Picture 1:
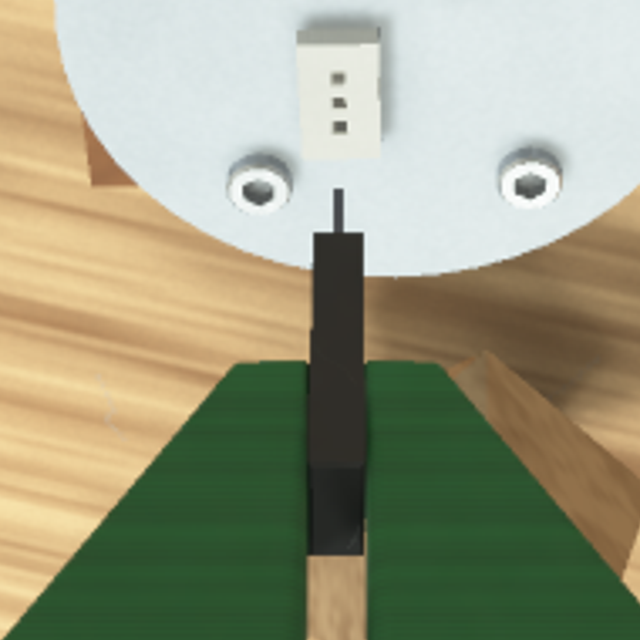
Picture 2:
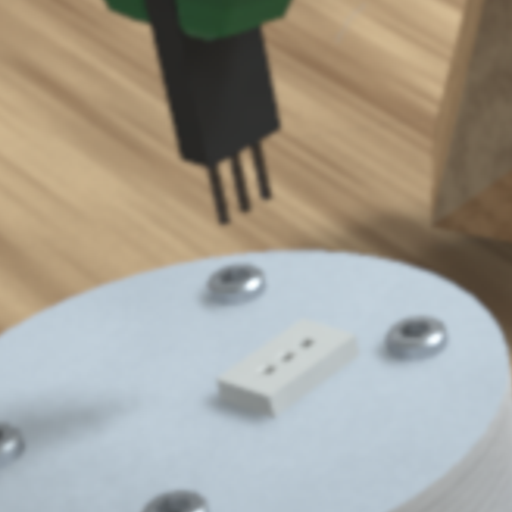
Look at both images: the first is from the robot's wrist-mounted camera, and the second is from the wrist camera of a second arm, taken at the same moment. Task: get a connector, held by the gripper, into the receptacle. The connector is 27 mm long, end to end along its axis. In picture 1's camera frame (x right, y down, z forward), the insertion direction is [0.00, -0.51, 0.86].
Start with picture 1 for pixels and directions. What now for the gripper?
Move the connector 0.9 mm to the far side. Then guide it straight in.
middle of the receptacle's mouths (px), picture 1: (339, 103)
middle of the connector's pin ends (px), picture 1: (338, 218)
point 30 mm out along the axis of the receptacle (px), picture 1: (337, 371)
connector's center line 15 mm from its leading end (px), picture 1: (337, 367)
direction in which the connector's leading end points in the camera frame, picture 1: [0.01, -0.52, 0.85]
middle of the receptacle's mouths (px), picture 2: (286, 356)
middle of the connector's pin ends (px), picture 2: (245, 210)
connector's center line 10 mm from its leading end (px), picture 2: (223, 104)
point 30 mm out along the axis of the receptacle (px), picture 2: (218, 48)
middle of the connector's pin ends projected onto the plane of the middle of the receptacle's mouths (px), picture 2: (279, 360)
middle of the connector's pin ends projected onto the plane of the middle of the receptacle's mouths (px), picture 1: (339, 94)
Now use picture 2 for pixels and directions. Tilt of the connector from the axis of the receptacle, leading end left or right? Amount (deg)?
left, 1°
